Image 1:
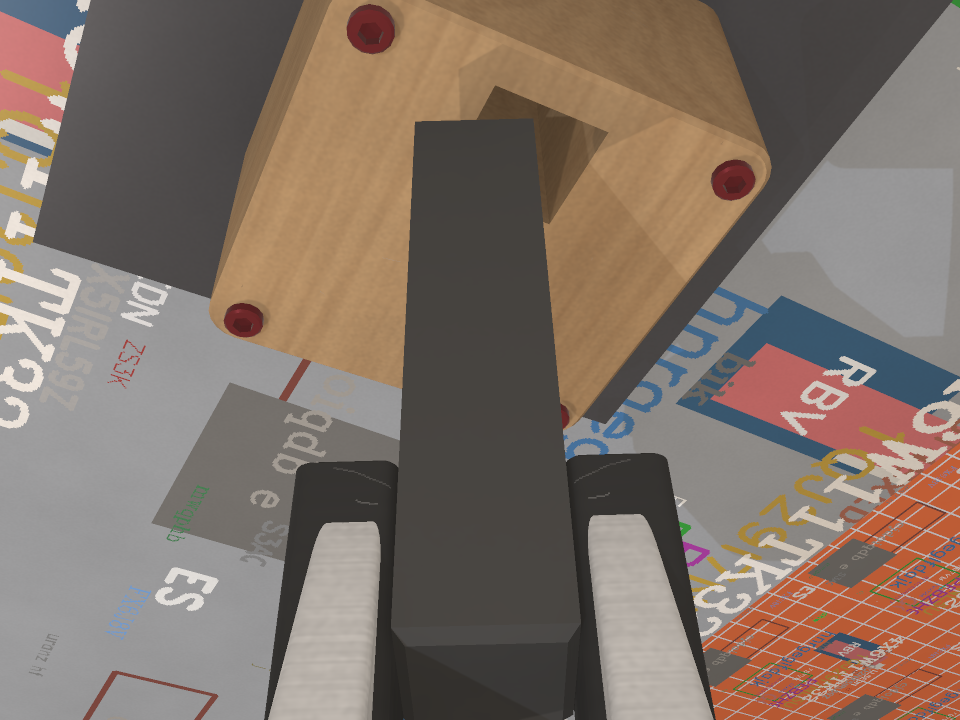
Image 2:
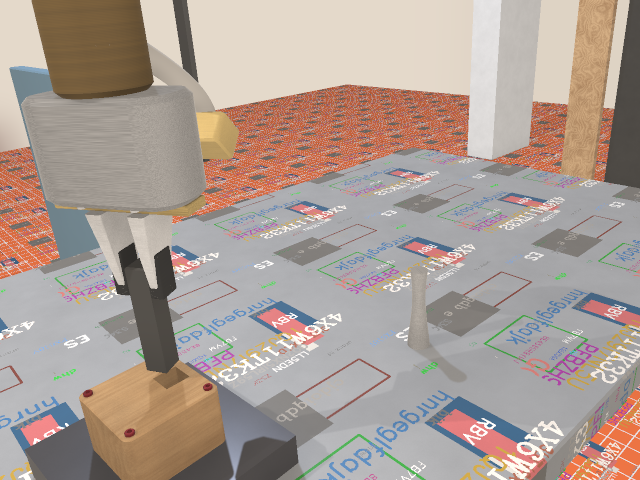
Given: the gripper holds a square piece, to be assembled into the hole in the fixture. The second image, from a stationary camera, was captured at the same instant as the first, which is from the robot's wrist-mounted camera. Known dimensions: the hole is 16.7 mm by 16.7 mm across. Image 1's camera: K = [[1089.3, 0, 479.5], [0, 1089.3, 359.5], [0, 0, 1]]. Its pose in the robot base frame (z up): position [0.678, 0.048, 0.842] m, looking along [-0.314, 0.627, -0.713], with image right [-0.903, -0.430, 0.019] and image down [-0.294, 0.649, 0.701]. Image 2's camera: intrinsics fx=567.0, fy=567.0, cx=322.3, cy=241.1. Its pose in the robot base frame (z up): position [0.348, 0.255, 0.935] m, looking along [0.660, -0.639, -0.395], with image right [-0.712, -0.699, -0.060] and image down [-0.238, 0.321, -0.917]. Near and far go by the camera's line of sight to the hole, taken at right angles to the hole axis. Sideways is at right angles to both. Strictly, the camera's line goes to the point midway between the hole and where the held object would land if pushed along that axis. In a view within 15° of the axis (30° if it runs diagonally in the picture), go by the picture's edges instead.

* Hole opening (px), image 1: (523, 158)
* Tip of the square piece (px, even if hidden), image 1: (475, 164)
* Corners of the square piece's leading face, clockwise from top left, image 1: (423, 123), (524, 121), (523, 203), (429, 205)
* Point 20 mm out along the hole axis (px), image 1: (531, 252)
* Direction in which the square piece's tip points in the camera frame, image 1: [-0.02, -0.70, 0.71]
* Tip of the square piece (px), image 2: (163, 366)
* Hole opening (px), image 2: (171, 377)
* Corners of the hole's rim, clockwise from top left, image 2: (152, 378), (175, 366), (189, 376), (166, 389)
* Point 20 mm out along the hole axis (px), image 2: (165, 351)
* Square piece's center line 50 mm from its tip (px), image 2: (149, 297)
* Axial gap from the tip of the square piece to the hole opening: 5.5 mm
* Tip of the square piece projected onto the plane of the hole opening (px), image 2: (164, 373)
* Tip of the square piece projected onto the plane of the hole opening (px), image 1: (474, 140)
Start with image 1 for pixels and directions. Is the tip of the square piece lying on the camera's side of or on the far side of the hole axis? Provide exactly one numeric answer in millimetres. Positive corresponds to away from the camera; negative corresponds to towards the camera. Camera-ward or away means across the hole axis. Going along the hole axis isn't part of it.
-3.3
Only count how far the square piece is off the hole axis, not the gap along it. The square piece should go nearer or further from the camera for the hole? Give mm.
Further, 3.3 mm.
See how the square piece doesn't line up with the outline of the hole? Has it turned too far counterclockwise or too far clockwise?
counterclockwise
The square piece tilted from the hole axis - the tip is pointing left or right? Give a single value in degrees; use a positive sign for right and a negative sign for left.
0
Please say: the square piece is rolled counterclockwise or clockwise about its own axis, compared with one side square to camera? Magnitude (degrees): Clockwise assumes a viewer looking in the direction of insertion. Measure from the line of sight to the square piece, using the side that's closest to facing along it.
0°
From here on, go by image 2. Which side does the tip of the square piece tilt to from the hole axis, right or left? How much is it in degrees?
0°
